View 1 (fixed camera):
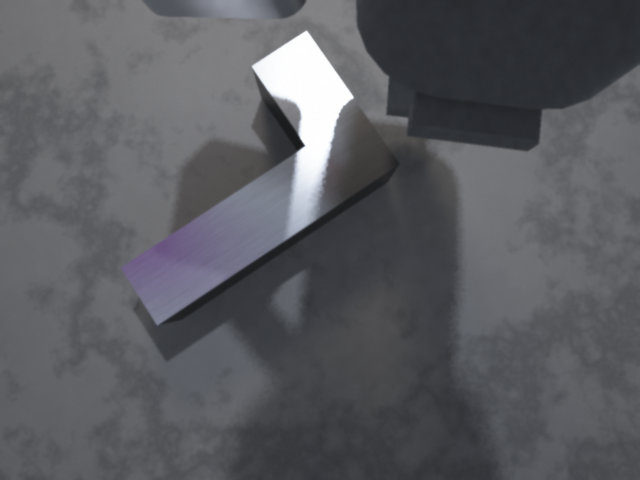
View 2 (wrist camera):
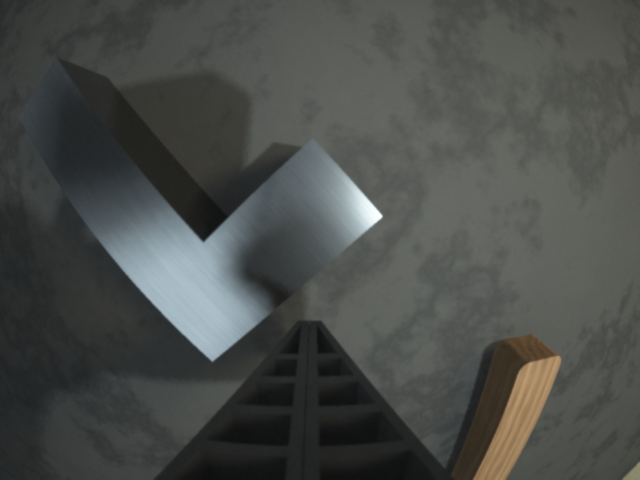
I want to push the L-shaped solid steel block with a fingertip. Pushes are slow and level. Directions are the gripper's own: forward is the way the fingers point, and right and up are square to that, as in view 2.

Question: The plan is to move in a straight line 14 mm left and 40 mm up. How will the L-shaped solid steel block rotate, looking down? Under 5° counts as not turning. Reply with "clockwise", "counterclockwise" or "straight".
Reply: counterclockwise

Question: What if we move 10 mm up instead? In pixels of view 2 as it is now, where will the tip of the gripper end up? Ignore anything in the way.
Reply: [307, 310]
